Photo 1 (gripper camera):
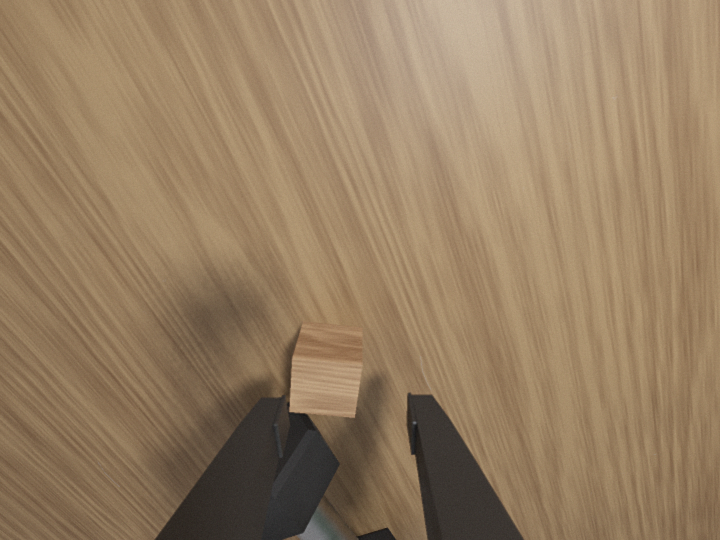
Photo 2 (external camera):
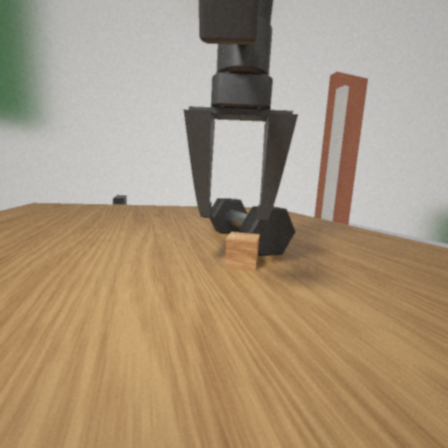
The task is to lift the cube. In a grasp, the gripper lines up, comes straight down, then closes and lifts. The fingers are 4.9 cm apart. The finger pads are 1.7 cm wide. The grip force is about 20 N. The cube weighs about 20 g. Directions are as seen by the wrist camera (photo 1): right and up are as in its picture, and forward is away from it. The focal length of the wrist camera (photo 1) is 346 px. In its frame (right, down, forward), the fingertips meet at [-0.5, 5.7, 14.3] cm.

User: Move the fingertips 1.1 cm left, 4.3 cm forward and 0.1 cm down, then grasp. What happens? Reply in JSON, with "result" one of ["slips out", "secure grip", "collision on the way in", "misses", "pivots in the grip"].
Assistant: {"result": "secure grip"}

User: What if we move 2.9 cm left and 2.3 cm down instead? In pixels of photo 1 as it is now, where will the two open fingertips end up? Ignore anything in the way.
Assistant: [217, 465] and [335, 463]

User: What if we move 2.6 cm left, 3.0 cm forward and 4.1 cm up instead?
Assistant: [247, 304] and [346, 302]

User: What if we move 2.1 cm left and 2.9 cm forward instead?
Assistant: [258, 386] and [356, 384]
